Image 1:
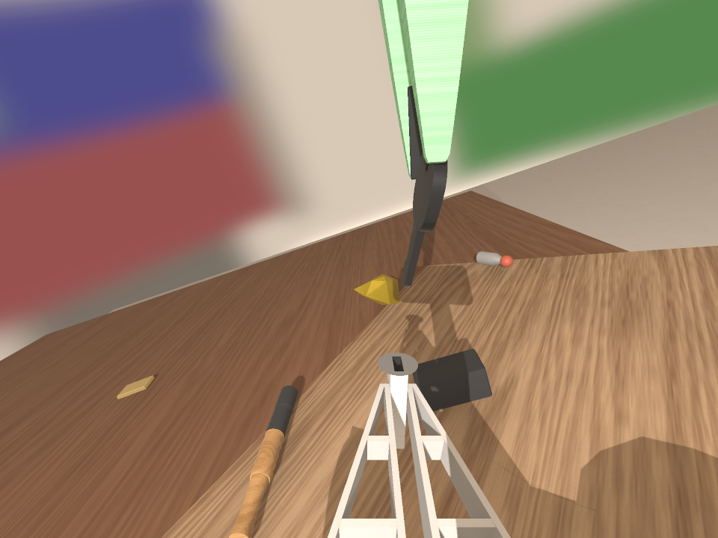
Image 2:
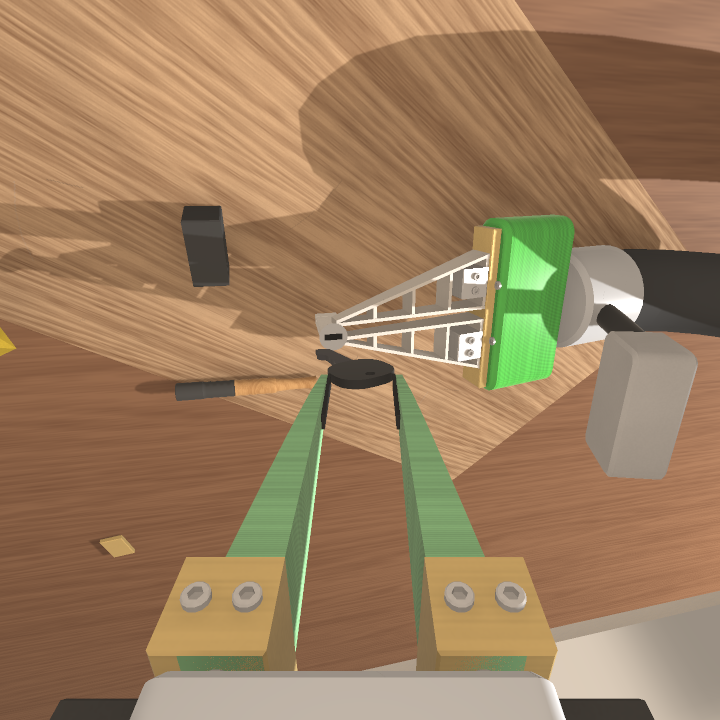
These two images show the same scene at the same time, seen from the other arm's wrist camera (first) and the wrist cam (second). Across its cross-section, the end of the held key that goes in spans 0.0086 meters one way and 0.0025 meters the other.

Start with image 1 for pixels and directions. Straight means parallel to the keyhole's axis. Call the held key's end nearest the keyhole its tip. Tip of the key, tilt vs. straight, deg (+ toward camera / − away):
-19.2°

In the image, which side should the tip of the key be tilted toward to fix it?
Right

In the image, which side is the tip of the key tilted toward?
Left

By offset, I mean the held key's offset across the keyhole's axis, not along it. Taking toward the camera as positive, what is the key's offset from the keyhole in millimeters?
-10.8 mm

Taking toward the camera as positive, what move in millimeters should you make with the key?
10.8 mm

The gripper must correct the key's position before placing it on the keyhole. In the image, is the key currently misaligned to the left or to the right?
To the right

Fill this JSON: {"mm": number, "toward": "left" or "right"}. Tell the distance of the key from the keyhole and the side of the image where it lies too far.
{"mm": 1.5, "toward": "right"}
